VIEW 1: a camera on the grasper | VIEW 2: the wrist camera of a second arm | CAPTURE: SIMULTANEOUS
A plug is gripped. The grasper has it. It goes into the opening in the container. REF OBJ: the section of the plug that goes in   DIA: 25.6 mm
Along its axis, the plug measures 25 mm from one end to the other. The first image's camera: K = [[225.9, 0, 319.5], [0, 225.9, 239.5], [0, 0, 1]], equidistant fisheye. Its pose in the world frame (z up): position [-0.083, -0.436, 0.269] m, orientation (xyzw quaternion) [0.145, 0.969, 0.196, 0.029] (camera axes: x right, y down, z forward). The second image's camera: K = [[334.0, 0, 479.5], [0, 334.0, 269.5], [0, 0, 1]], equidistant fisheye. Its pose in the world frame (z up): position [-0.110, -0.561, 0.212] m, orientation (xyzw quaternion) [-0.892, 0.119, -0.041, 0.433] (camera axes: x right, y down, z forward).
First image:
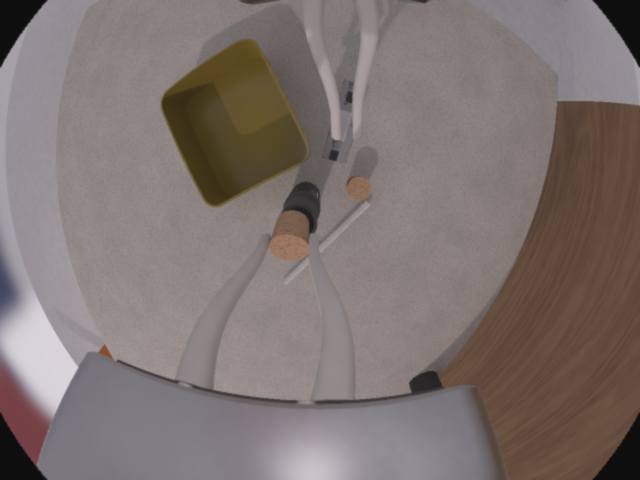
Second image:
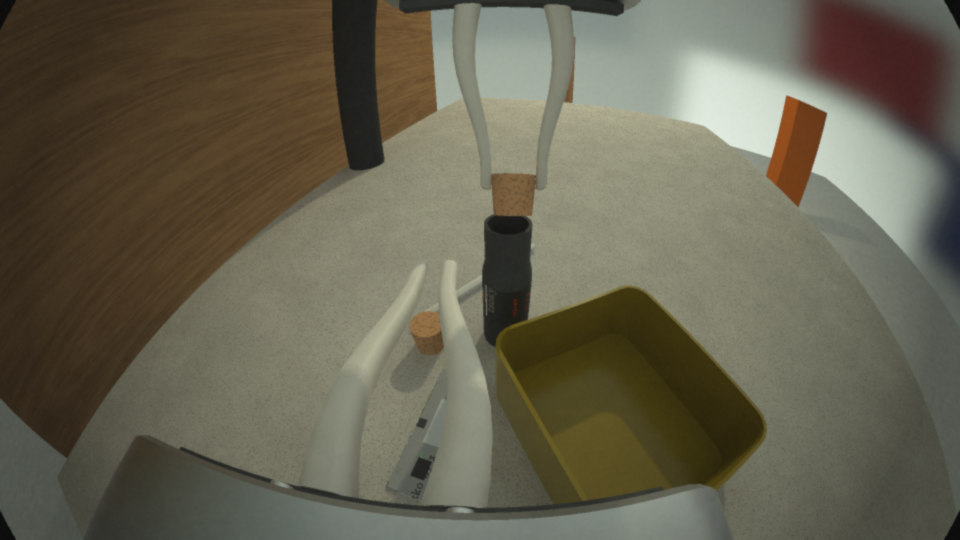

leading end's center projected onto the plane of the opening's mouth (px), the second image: [512, 226]
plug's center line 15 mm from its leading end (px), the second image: [513, 190]
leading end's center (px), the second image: [512, 214]
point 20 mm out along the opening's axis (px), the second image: [508, 195]

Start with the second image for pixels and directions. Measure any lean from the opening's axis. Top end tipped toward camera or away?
away
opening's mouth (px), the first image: [297, 223]
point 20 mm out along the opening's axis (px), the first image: [294, 232]

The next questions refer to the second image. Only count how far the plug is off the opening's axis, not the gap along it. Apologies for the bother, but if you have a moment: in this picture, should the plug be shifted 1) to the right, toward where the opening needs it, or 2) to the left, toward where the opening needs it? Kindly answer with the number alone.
2

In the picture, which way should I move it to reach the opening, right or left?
left
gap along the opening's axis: 8 mm
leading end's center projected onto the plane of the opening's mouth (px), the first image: [294, 219]
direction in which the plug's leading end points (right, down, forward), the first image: [0.02, -0.75, 0.66]
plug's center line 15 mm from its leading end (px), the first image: [290, 237]

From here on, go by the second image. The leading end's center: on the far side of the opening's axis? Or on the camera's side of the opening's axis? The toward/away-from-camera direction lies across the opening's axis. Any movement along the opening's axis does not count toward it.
camera's side

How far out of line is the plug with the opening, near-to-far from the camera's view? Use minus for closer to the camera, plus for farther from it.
-4 mm
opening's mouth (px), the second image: [508, 223]
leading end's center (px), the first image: [292, 222]
